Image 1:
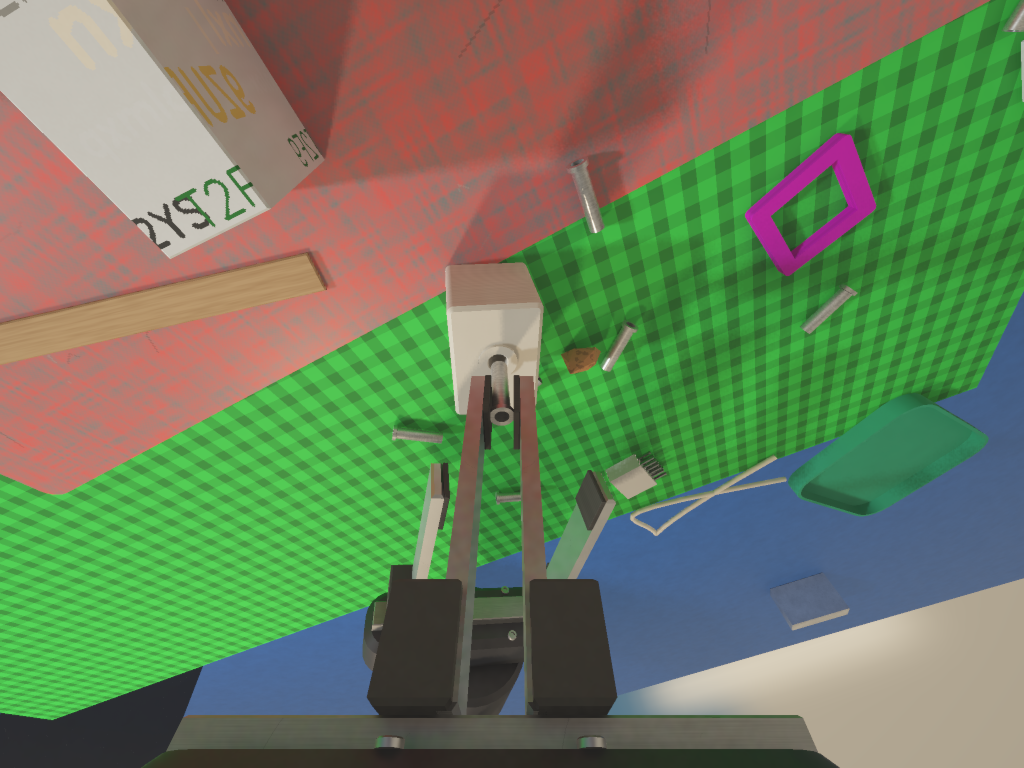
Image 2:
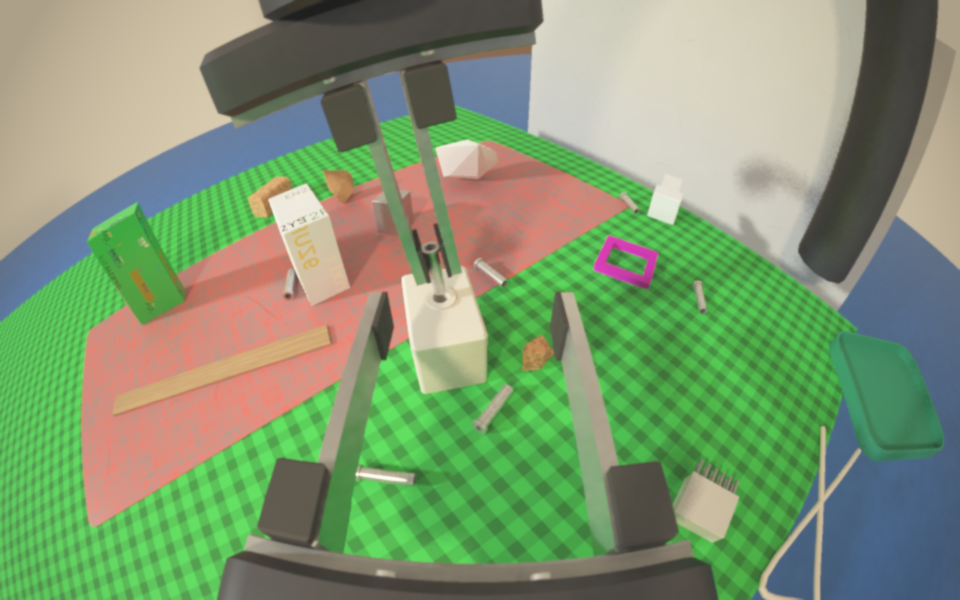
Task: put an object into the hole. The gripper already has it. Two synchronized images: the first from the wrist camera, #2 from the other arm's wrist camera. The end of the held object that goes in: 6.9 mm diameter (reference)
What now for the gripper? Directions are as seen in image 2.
Swing the object's back end 5 degrees to the right, pivoting on its tip. Move the object 1 mm nearer to the camera. Then push it straight in.
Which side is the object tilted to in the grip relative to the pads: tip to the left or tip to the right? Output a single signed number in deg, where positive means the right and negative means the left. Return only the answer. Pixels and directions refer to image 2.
-3
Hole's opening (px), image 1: (498, 362)
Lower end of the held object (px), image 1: (499, 367)
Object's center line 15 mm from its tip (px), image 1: (500, 390)
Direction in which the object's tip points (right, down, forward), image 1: [-0.06, -0.63, 0.77]
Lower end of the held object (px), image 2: (439, 290)
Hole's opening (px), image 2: (440, 297)
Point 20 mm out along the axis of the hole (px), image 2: (437, 269)
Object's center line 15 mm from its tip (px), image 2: (435, 269)
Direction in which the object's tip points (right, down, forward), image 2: [0.08, 0.69, 0.72]
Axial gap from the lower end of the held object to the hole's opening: 4 mm
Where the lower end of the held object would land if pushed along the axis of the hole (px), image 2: (440, 296)
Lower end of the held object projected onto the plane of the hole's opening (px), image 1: (497, 361)
